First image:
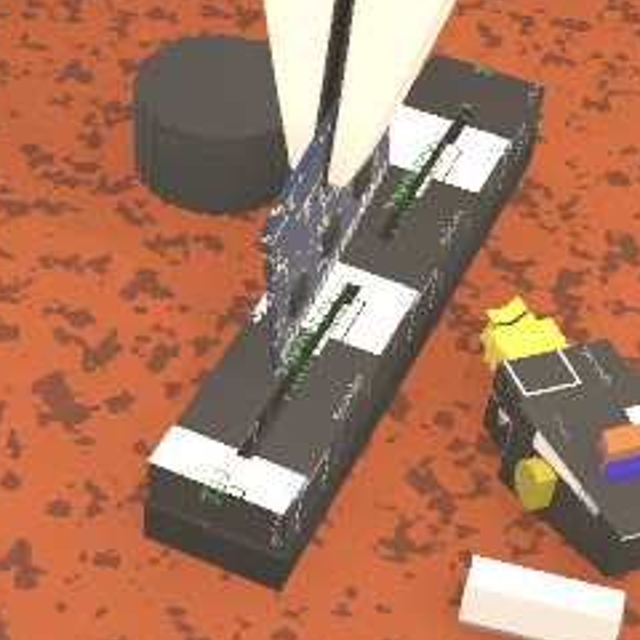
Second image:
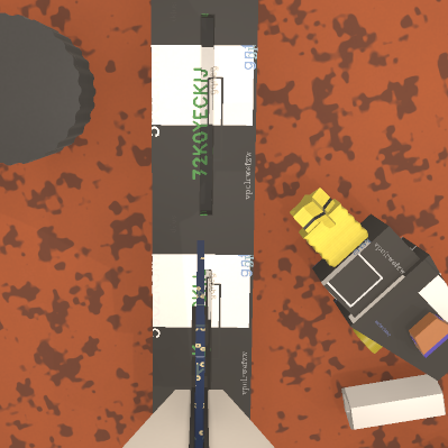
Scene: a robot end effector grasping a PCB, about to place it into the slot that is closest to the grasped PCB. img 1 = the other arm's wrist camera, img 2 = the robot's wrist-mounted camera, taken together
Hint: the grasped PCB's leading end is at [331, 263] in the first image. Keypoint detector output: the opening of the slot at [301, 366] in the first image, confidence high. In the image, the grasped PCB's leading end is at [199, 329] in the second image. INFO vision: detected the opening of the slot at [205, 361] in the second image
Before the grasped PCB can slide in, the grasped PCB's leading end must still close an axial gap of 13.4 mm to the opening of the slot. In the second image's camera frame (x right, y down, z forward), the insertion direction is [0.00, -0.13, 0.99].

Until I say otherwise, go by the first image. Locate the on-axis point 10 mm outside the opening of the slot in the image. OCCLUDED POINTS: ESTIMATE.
[305, 327]
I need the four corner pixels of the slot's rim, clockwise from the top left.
[347, 281], [361, 287], [250, 459], [234, 453]
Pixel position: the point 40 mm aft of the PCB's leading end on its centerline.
[331, 119]
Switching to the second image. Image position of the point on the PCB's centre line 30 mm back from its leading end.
[199, 420]
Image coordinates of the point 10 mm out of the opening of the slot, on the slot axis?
[205, 378]
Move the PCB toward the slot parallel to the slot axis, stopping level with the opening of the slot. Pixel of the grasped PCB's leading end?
[199, 310]
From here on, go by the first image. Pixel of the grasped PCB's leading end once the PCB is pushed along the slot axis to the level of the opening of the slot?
[325, 316]
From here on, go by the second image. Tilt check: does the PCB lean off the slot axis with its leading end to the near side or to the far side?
near side
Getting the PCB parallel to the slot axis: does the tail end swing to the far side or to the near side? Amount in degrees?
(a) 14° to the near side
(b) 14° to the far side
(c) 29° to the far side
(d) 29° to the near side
a
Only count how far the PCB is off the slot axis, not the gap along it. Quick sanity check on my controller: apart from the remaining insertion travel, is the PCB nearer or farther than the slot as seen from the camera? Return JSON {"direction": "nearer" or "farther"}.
{"direction": "nearer"}
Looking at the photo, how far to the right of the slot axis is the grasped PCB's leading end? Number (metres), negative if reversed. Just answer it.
-0.001
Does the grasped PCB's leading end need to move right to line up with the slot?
yes
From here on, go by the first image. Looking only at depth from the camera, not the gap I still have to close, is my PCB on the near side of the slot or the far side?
It's on the far side.
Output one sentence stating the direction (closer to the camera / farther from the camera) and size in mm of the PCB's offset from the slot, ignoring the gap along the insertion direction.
The PCB is 14 mm farther from the camera.
